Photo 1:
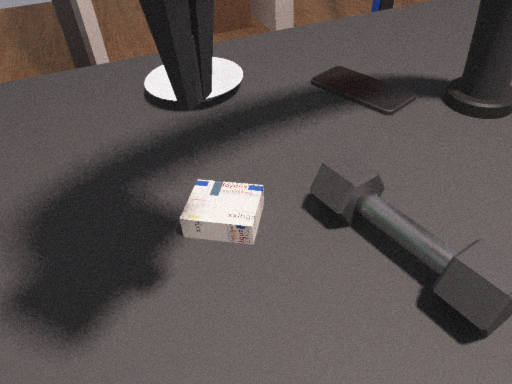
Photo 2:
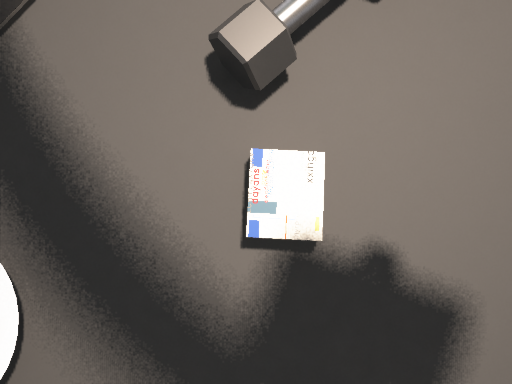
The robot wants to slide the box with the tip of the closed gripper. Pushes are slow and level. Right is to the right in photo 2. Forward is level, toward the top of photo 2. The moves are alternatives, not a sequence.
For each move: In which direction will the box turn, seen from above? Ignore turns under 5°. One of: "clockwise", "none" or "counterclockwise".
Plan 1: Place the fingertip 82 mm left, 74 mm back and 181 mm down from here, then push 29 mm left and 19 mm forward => clockwise
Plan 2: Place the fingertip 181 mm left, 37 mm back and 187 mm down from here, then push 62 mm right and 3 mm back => counterclockwise
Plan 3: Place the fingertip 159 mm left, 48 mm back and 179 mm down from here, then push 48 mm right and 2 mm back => counterclockwise
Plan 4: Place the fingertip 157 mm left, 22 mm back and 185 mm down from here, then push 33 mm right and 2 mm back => none
